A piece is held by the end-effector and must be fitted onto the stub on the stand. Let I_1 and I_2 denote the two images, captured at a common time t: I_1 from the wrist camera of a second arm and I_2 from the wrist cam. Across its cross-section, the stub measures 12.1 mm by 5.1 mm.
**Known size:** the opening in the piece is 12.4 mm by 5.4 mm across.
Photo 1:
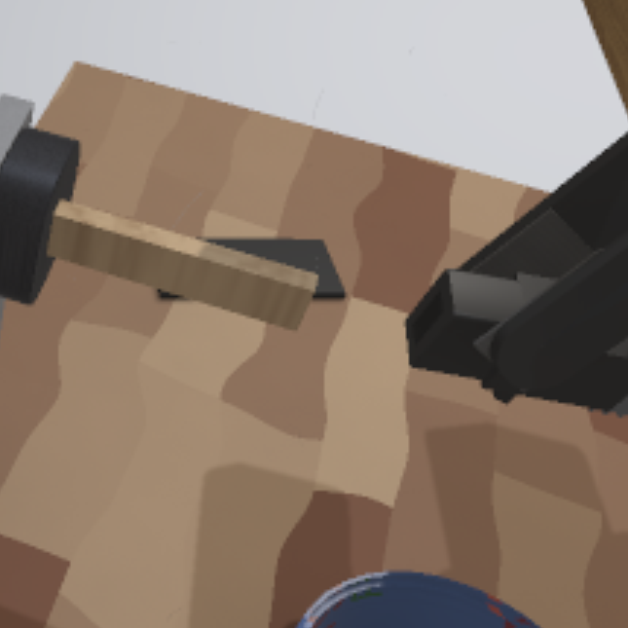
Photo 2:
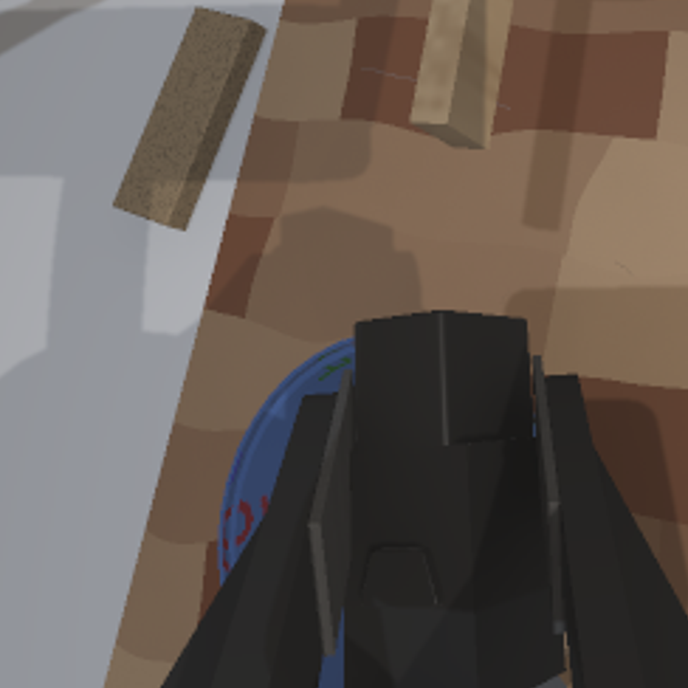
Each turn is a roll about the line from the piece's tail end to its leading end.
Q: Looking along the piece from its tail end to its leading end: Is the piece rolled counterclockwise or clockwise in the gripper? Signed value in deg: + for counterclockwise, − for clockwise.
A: 30
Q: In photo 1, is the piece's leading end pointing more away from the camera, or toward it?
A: Toward
